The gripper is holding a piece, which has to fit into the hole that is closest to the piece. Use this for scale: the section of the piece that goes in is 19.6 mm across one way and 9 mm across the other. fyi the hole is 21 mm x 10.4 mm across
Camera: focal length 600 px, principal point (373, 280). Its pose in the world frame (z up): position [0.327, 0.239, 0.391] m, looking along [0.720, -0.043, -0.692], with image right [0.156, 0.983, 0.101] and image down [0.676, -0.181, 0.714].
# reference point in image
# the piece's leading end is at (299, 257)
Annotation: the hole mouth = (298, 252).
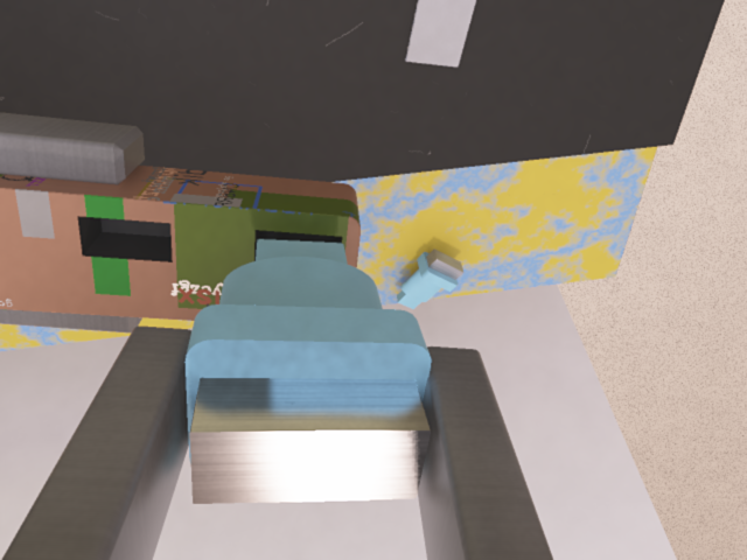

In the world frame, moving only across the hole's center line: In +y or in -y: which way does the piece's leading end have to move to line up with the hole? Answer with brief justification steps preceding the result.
Move right ≈ -0.5 mm, along [0.31, 0.95, 0.08]
Move away from the camera ≈ 2.1 mm, along [0.90, -0.32, 0.29]
y: -0.5 × 0.95 + 2.1 × -0.32 = -1.1 mm
=> -y
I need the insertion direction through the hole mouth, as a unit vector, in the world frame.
[0.30, -0.02, -0.95]
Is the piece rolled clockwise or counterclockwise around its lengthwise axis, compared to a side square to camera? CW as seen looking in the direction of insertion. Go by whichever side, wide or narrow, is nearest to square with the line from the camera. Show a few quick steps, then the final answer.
Across its leading end, its midline runs from (259, 255) to (339, 259)
Square to the camera, that would run from (259, 259) to (339, 255)
So it's rolled about 6° clockwise
=> clockwise
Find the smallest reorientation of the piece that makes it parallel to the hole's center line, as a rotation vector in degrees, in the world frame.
[3, -2, 1]
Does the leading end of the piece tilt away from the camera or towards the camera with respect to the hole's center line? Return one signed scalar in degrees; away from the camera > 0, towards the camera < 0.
-1
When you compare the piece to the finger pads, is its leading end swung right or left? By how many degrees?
left, 5°
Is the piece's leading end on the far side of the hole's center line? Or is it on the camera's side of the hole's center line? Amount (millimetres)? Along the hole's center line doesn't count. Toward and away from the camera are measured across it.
camera's side, 2.1 mm
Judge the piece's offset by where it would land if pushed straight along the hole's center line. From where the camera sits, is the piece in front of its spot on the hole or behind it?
in front
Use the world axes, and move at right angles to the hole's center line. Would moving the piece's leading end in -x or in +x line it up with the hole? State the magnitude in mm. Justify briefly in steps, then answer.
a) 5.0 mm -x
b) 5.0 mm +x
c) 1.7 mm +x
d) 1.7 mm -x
Move right ≈ -0.5 mm, along [0.31, 0.95, 0.08]
Move away from the camera ≈ 2.1 mm, along [0.90, -0.32, 0.29]
x: -0.5 × 0.31 + 2.1 × 0.9 = 1.7 mm
=> c
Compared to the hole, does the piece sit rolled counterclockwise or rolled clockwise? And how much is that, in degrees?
0°
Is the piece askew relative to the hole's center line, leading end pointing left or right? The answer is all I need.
left
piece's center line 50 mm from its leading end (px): (307, 400)
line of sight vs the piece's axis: 28°
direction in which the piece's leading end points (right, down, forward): [-0.13, -0.49, 0.86]
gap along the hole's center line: 7.0 mm
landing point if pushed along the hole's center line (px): (300, 245)
